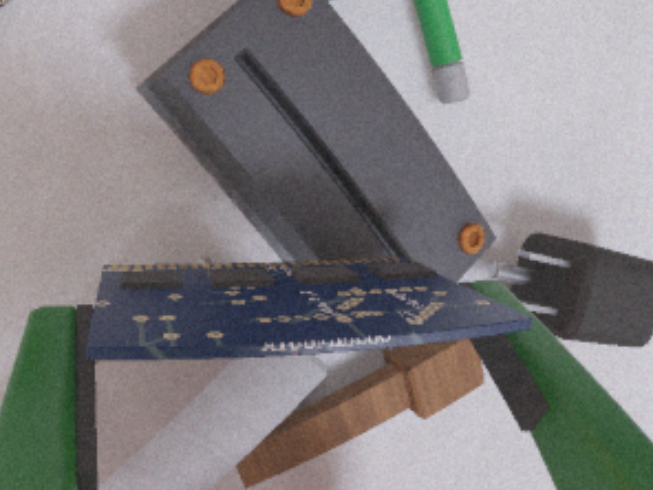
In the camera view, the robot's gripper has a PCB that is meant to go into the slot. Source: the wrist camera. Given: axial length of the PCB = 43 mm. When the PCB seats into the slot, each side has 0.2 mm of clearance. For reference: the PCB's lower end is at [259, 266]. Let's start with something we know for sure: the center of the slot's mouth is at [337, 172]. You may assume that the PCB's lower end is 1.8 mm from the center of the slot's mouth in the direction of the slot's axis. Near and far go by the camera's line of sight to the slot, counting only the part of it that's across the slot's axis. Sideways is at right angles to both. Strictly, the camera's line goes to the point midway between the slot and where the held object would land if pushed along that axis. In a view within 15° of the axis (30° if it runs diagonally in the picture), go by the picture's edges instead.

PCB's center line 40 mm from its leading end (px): [328, 338]
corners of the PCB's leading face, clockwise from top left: [108, 264], [395, 256], [395, 264], [108, 272]
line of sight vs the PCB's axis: 18°
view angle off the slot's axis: 23°
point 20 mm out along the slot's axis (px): [386, 180]
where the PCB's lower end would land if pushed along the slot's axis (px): [256, 264]
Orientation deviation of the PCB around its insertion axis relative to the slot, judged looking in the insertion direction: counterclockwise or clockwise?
counterclockwise
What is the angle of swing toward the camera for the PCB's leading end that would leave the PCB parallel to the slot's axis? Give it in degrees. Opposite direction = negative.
3
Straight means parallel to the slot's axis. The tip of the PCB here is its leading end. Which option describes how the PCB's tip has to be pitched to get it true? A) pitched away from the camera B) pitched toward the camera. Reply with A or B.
B
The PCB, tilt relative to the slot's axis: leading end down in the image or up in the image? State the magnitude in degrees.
up, 1°
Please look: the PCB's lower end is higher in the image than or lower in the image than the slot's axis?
lower
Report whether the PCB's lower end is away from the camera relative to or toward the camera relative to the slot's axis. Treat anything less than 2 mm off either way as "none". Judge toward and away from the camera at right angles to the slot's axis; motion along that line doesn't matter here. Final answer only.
toward
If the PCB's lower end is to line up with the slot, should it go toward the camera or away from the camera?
away
